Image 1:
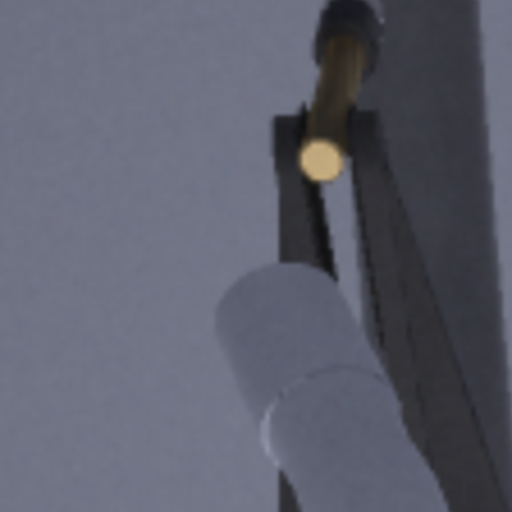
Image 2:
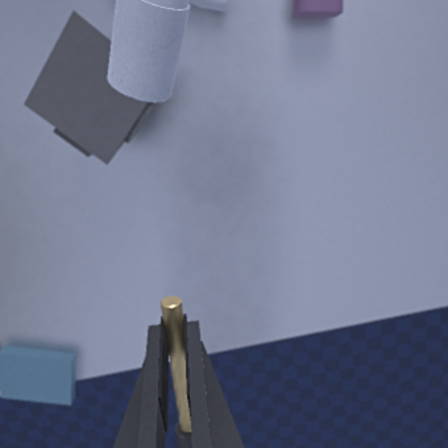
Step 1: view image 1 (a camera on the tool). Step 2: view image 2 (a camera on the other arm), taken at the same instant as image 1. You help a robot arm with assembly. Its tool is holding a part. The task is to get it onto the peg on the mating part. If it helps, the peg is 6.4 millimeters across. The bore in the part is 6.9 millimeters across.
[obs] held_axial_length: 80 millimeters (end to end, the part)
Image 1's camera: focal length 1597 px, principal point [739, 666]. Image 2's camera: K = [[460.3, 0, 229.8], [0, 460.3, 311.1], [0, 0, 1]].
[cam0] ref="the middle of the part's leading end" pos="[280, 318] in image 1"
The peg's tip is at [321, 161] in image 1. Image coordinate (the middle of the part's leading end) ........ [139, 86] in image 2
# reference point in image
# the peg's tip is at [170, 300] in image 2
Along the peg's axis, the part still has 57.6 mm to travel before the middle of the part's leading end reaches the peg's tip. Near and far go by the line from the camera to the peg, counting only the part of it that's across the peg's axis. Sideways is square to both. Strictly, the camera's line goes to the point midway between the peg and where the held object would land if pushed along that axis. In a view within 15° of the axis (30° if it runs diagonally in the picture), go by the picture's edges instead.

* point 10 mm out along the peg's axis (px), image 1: [315, 186]
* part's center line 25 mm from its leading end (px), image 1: [350, 460]
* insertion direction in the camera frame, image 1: [-0.14, -0.58, 0.80]
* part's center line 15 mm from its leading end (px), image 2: [151, 15]
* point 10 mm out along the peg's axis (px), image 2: [166, 271]
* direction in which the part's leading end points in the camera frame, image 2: [-0.30, 0.66, 0.69]
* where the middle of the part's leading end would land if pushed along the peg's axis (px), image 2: [171, 297]
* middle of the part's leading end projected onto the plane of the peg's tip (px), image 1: [319, 148]
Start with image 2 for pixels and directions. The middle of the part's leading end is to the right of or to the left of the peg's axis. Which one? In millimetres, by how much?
right, 0.2 mm
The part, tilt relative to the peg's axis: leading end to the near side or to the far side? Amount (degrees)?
far side, 17 degrees
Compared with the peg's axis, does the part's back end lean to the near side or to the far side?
near side
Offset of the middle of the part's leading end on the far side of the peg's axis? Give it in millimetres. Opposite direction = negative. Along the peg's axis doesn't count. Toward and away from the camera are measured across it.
1.9
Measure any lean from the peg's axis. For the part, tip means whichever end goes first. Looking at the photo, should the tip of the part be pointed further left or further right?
It should be pointed further right.
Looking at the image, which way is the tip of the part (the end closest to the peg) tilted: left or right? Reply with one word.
left
